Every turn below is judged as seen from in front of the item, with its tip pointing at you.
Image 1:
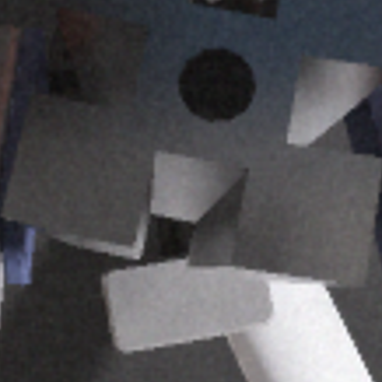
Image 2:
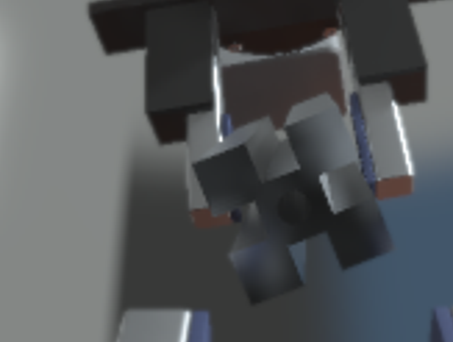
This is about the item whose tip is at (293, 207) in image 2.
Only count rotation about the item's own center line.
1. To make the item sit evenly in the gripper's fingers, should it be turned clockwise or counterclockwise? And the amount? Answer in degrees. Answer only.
Clockwise, 13°
